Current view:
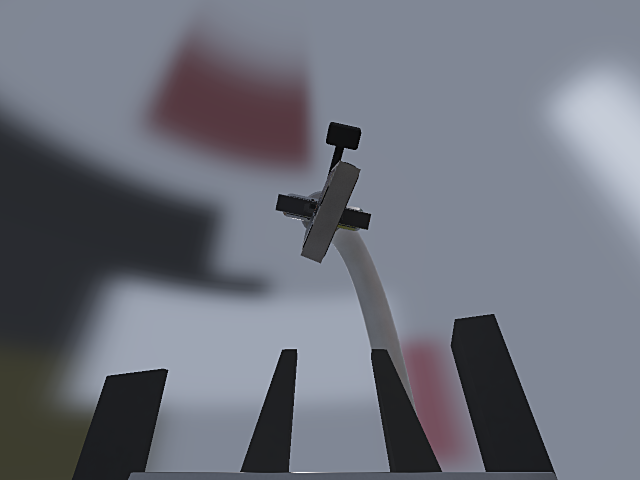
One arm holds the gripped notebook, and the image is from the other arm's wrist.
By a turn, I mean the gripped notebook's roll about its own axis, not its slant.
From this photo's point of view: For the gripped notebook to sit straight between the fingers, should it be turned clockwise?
no

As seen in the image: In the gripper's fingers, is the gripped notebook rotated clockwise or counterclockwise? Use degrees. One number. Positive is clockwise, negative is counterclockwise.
+11

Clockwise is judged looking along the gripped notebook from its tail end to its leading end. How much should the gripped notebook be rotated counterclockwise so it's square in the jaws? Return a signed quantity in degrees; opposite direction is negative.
-11

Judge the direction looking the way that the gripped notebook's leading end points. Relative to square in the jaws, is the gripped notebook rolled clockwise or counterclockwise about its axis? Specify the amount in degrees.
counterclockwise, 11°
